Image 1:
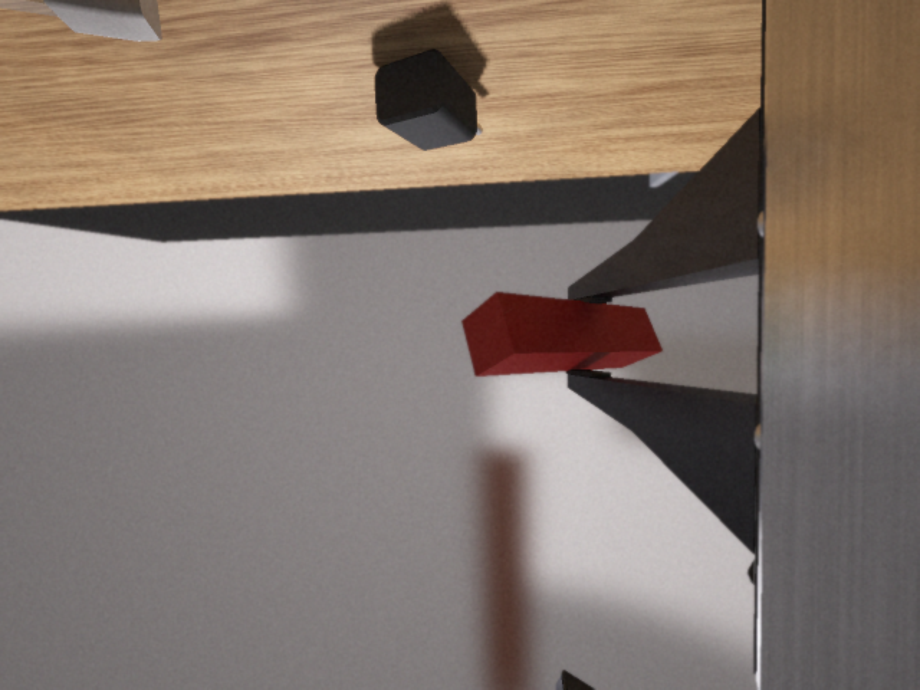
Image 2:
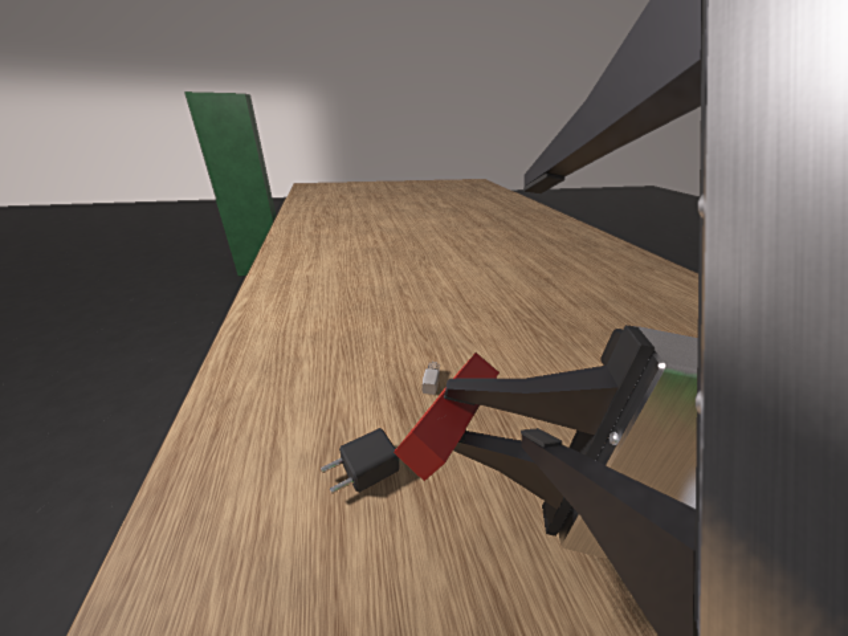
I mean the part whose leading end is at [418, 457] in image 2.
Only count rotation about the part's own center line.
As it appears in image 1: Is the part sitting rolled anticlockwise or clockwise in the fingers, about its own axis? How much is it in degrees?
anticlockwise, 23.6°

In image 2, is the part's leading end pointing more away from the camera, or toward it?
toward

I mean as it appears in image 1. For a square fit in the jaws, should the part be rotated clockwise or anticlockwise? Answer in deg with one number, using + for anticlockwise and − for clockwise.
-23.6
